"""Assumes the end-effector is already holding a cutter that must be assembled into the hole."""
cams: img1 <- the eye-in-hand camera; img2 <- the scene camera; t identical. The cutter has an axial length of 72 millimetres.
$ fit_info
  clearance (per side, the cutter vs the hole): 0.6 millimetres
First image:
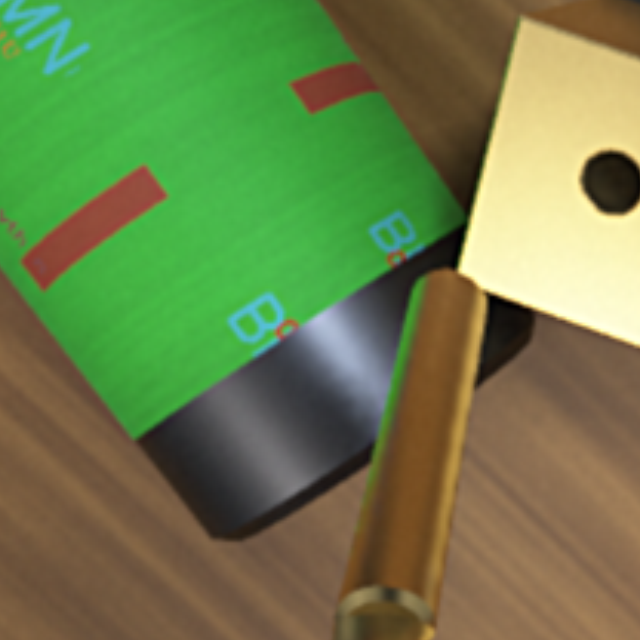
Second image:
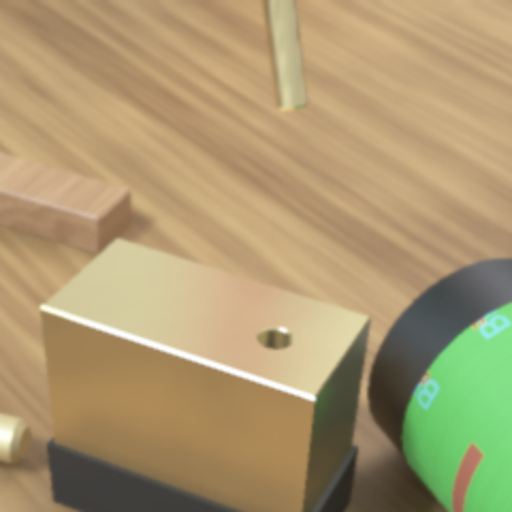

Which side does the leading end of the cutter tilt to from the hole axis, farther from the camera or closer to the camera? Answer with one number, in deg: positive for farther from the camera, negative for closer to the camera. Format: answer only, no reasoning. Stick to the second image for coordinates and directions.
-17

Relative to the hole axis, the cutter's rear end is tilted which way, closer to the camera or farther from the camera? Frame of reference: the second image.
Farther

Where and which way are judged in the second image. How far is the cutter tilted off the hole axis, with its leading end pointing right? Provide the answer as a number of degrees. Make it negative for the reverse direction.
12
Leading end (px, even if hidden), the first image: (450, 297)
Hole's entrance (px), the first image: (612, 183)
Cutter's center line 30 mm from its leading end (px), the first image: (390, 595)
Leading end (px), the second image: (292, 108)
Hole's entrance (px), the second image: (275, 338)
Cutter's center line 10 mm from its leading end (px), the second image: (283, 37)
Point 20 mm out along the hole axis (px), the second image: (282, 241)
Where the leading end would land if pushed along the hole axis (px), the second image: (274, 338)
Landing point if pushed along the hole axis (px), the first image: (612, 181)
